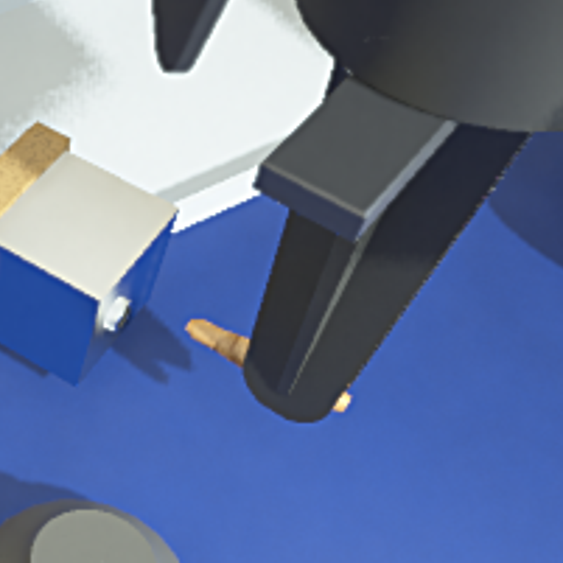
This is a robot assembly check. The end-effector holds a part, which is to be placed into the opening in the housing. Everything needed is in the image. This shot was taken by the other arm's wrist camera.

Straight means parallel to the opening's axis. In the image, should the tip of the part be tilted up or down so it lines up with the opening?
up

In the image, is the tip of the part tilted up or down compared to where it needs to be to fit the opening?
down

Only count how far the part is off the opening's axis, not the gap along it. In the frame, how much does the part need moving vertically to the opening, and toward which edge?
6.4 mm, toward the bottom edge

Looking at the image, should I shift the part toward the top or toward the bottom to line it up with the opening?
Shift it toward the bottom of the image.
